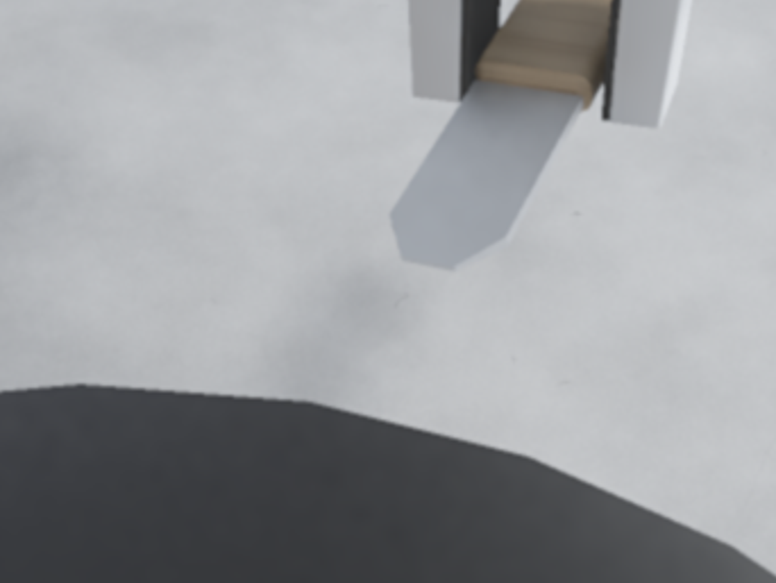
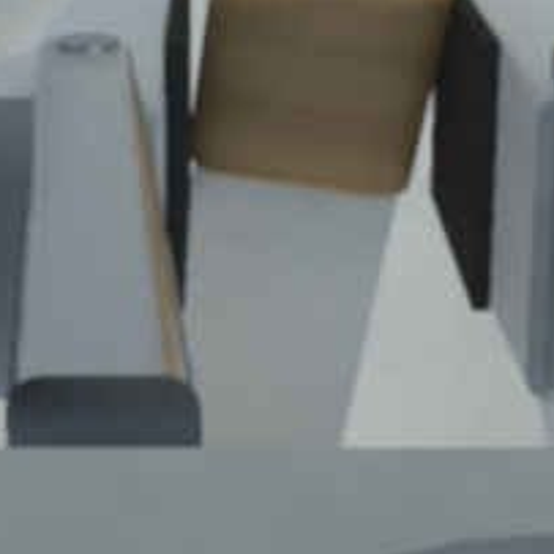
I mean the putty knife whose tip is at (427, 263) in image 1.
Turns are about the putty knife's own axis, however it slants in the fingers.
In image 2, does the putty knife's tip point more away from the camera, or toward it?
Away
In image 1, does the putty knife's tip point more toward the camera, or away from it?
Toward
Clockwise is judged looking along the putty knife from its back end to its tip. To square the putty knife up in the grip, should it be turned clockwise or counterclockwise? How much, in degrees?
Counterclockwise, 4°
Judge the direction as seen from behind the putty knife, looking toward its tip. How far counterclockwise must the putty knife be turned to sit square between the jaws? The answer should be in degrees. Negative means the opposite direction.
+4
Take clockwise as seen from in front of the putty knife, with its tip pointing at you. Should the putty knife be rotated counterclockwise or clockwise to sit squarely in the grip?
Clockwise
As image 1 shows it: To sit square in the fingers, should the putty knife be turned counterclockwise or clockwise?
Clockwise
